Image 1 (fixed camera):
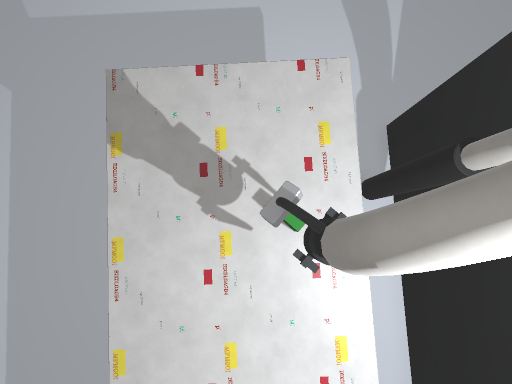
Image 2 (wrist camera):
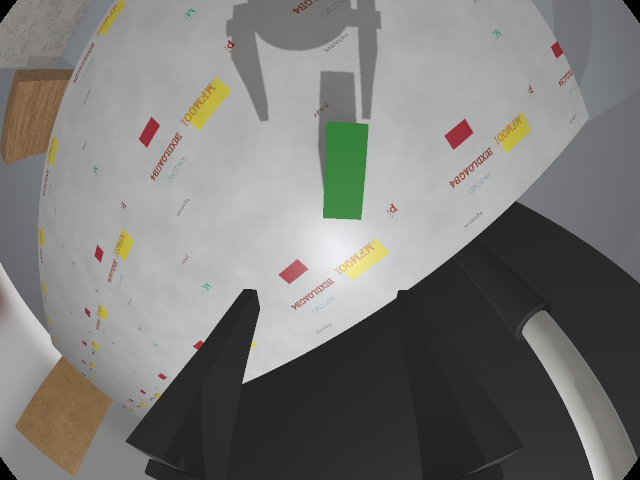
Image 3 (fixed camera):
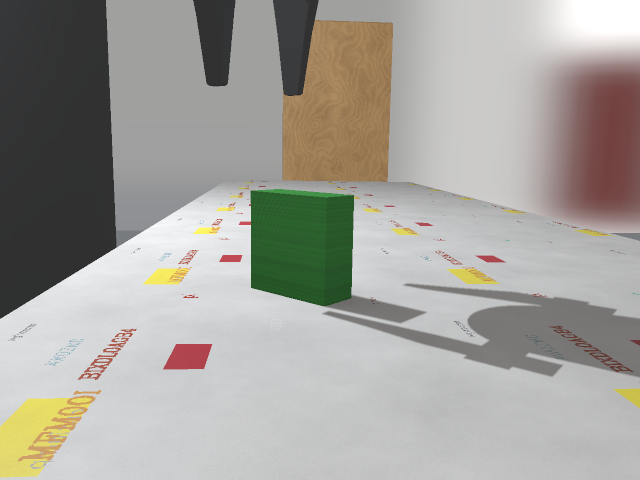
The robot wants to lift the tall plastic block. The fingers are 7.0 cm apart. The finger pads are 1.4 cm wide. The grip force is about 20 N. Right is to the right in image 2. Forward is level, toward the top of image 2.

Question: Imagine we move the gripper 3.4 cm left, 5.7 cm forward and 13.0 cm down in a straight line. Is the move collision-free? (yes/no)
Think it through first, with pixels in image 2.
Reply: Path of the gripper's tip: [327, 300] to [290, 155]
Height above the table: 13.7 cm to 0.8 cm
After 7.9 cm, a finger hits the tall plastic block at [359, 192].
Answer: no
